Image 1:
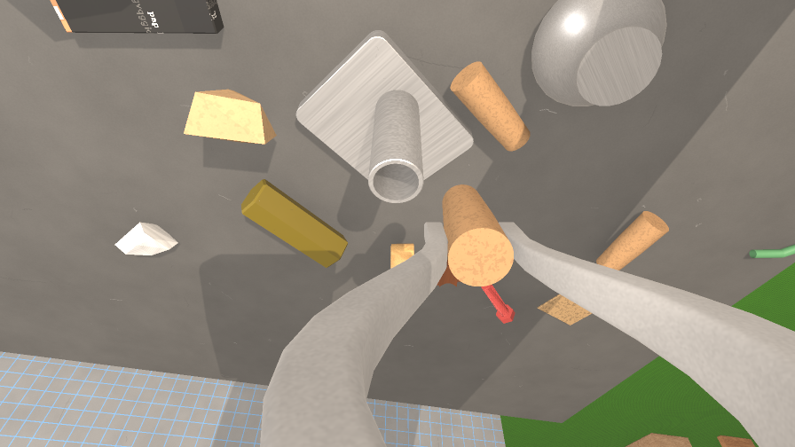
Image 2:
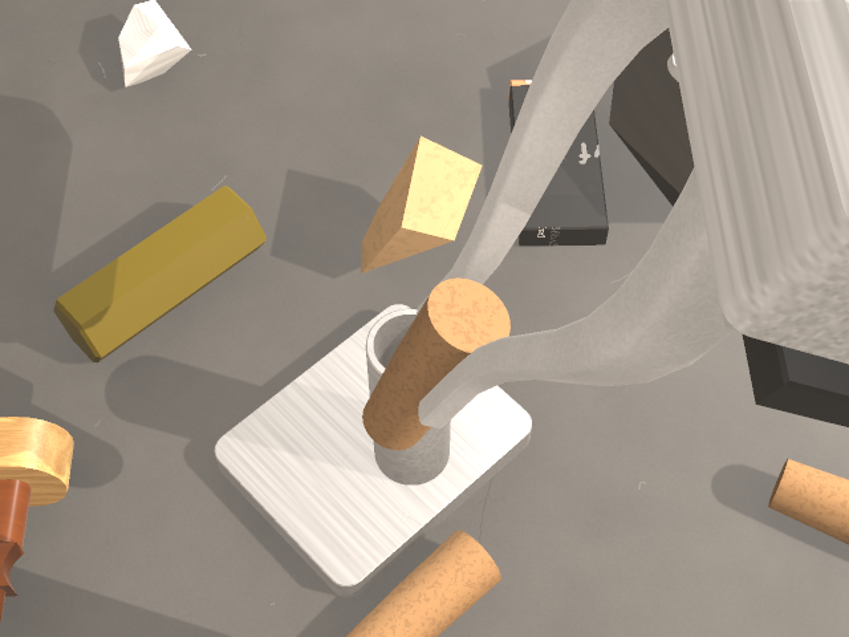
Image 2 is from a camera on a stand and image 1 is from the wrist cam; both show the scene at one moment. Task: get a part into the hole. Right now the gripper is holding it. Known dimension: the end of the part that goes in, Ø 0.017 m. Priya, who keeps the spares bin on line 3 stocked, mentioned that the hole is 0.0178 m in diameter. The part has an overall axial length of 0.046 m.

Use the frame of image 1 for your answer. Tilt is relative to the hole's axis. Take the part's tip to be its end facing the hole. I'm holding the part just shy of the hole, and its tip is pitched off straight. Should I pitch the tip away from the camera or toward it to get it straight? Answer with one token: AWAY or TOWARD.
TOWARD
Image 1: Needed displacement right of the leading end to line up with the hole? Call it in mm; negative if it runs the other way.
-24.5
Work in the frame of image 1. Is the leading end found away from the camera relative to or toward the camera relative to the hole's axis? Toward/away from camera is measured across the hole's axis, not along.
away
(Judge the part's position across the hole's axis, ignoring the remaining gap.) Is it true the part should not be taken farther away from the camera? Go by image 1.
Yes
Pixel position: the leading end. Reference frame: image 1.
[461, 203]
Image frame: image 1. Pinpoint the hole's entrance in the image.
[395, 182]
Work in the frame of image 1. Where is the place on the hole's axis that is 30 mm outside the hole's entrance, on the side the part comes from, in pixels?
[394, 237]
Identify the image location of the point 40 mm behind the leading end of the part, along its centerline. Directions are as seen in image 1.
[477, 248]
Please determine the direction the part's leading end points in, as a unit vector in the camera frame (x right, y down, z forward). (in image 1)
[0.02, -0.36, 0.93]
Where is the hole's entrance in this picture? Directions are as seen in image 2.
[409, 344]
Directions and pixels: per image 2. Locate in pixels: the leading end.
[392, 421]
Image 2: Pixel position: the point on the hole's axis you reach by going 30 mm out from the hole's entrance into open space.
[407, 275]
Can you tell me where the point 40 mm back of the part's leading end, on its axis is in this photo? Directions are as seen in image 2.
[458, 330]
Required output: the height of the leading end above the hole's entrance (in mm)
7.2 mm
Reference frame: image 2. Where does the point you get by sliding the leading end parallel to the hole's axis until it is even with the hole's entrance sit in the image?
[393, 436]
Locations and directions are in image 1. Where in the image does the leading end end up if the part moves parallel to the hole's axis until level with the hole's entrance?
[459, 191]
